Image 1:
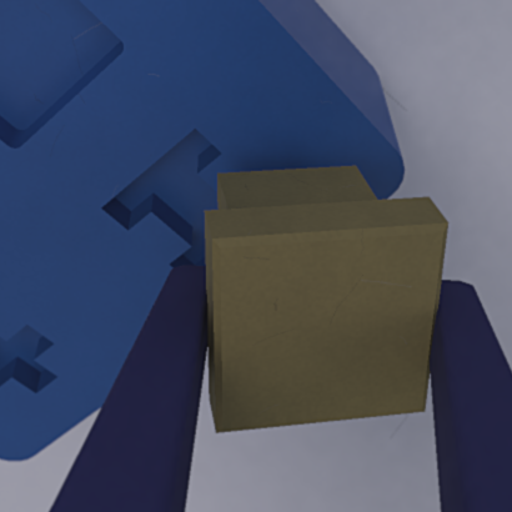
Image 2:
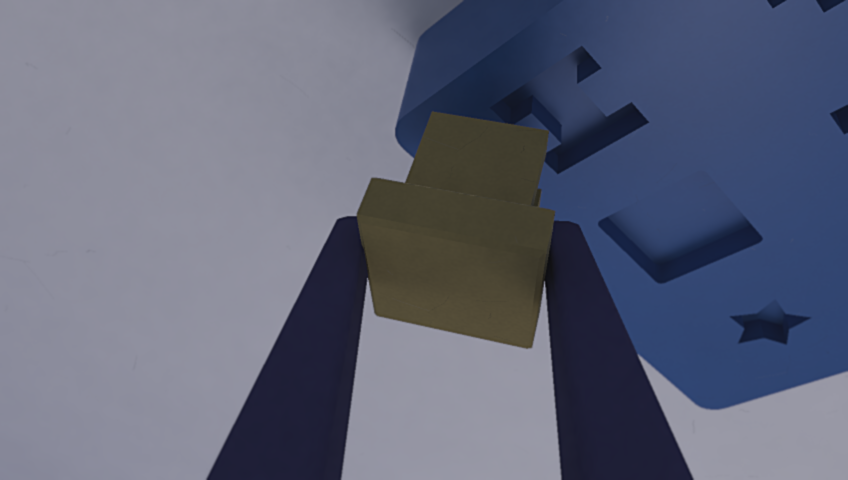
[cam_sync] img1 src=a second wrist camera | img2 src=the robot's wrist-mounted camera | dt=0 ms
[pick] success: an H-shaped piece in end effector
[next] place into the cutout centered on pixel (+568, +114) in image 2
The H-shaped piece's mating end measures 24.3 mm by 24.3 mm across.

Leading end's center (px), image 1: (285, 232)
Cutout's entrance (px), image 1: (194, 211)
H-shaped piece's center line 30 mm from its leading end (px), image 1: (322, 321)
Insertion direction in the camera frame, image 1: [-0.05, -0.62, 0.79]
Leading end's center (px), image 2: (488, 161)
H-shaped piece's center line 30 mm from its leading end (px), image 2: (454, 273)
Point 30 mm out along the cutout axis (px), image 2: (568, 208)
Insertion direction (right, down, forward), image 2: [0.13, -0.72, 0.68]
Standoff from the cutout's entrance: 13.1 mm
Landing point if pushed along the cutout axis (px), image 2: (492, 124)
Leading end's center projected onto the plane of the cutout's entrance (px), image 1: (282, 193)
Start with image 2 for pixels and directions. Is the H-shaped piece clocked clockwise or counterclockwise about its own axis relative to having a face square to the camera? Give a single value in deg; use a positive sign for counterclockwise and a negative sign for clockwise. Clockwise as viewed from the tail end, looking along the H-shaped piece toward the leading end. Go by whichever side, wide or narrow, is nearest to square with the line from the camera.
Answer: 10
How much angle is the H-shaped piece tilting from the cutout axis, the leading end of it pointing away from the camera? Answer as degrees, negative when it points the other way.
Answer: -7
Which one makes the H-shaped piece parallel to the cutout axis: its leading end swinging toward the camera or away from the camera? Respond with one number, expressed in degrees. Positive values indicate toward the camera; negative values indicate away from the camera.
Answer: -7
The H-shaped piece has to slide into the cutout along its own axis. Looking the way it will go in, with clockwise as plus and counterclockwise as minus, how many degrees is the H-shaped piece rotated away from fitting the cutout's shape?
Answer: +43°
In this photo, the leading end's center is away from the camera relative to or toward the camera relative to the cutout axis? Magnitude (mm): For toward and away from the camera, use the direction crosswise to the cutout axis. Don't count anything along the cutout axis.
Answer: Away, 3.5 mm
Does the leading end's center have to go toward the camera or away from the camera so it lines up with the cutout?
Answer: Toward
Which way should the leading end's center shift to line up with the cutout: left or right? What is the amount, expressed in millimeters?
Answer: Right, 16.9 mm
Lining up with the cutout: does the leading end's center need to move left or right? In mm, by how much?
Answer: Right, 16.9 mm
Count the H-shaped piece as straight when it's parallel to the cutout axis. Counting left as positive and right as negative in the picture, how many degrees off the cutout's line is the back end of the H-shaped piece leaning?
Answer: 8°
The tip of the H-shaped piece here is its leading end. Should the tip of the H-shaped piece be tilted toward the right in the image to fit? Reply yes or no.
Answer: no
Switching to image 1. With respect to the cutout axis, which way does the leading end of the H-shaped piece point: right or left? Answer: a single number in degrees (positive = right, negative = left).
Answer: -8
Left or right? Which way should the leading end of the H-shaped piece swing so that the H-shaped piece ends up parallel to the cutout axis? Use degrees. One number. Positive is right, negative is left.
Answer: 8
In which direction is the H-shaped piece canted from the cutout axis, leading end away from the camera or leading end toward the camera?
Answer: Away
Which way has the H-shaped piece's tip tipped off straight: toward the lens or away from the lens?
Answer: Away from the lens, by 7°.
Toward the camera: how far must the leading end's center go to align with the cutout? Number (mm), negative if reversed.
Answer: -3.8
